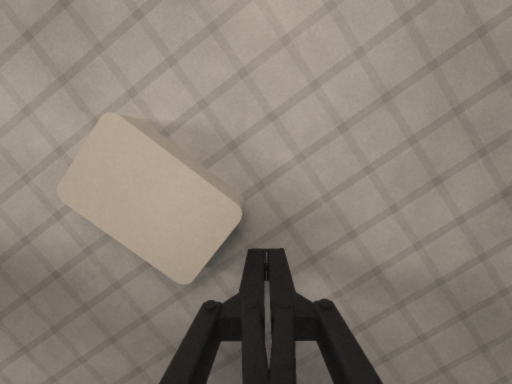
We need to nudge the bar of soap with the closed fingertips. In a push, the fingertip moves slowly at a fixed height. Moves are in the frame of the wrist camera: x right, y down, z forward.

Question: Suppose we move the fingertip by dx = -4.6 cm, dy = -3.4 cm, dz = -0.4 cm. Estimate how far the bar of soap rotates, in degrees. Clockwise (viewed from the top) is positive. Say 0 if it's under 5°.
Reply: -8

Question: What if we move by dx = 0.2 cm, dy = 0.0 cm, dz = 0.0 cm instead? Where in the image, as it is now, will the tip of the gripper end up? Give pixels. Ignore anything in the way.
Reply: [269, 257]

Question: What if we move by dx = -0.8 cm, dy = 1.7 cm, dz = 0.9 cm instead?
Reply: [251, 282]

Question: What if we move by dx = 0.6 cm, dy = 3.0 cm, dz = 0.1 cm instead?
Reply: [277, 310]

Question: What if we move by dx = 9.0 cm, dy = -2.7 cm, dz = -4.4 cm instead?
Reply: [507, 216]
